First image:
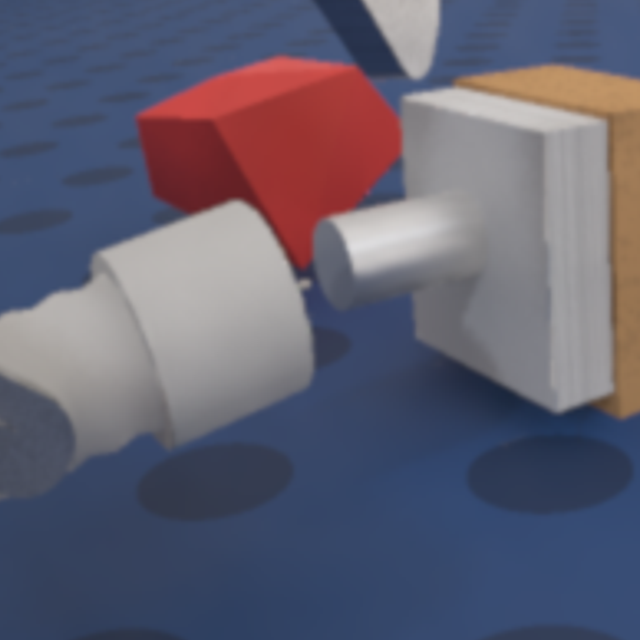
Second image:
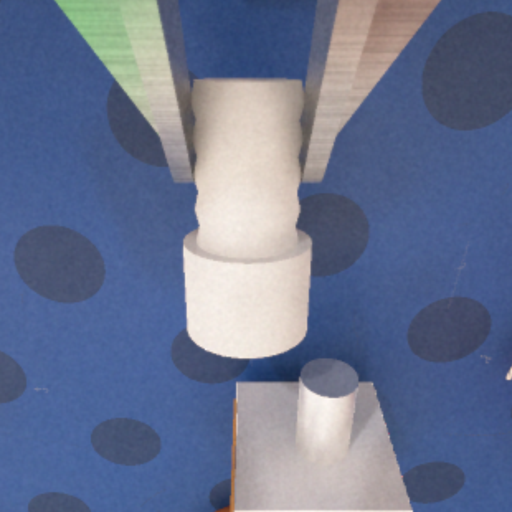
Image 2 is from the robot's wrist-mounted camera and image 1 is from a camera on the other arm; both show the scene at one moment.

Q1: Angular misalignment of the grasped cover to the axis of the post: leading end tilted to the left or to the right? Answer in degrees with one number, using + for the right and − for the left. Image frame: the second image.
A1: 1
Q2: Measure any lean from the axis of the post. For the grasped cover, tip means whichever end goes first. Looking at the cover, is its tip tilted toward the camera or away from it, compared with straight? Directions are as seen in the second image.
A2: toward
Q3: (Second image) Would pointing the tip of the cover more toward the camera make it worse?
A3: Yes
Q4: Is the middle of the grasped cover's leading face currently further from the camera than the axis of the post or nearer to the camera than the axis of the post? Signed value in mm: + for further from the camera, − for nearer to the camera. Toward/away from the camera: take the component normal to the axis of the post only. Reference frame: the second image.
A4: -7.6
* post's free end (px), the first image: (333, 265)
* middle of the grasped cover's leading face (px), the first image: (267, 295)
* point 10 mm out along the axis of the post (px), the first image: (276, 279)
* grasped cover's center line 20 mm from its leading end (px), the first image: (135, 351)
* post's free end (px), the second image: (329, 377)
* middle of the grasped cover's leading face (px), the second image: (247, 326)
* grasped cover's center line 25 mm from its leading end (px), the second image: (247, 219)
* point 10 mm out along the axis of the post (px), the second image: (332, 346)
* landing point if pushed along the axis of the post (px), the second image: (247, 391)
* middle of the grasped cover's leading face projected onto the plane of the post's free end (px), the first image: (394, 263)
